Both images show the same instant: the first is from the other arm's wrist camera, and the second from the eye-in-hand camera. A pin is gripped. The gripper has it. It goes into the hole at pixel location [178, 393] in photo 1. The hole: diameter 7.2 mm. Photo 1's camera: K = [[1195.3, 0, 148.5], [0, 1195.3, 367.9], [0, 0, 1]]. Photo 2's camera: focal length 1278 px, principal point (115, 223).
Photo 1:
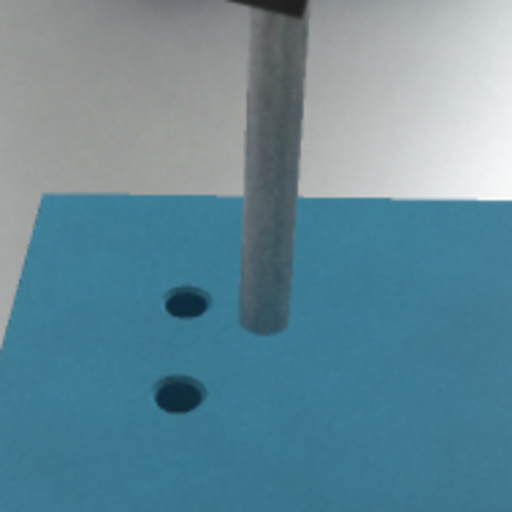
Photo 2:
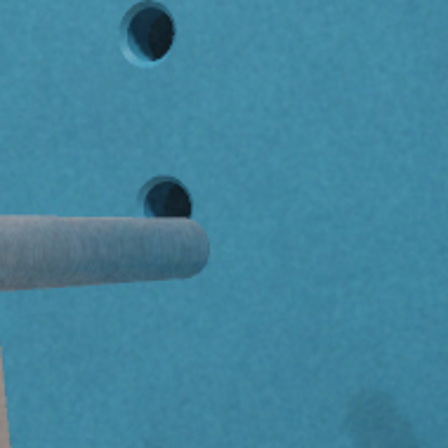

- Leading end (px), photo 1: (264, 320)
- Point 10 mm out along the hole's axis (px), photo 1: (177, 343)
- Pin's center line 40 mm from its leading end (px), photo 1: (278, 44)
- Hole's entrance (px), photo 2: (163, 208)
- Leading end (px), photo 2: (182, 248)
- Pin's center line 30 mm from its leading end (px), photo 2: (30, 252)
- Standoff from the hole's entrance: 18.7 mm
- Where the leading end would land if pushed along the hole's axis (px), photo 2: (253, 239)
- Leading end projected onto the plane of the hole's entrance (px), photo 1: (260, 419)
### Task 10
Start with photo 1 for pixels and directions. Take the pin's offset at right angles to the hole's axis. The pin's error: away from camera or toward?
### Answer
Toward the camera.
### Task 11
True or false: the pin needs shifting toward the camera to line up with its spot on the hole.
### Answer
False
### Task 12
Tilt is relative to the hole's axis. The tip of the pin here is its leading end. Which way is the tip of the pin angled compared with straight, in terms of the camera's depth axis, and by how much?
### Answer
Toward the camera, 3°
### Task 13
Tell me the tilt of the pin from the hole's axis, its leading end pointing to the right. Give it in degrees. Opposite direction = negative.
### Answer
-1
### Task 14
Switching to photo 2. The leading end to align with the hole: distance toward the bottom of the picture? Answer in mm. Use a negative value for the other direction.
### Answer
-5.0
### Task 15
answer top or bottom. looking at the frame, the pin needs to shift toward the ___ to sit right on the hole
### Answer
top
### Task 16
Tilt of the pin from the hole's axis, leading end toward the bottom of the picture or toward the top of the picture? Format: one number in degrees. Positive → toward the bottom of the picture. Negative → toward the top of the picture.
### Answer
3
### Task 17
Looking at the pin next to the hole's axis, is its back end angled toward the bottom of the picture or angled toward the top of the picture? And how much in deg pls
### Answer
Up, 3°
